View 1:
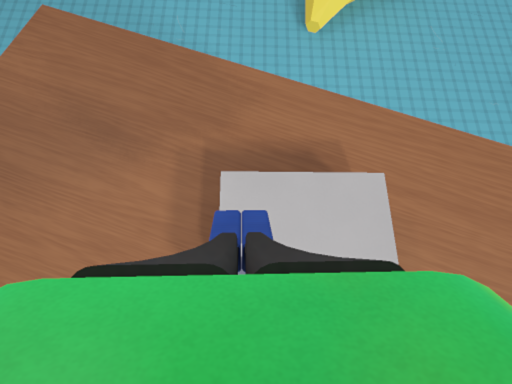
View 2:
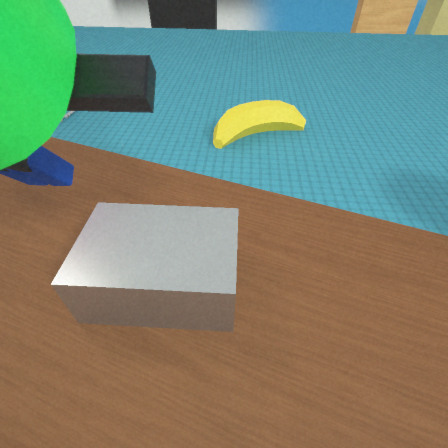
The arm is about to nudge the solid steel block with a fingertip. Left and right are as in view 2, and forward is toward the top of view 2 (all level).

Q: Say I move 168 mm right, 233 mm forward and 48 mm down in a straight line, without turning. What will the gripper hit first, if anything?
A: Nothing
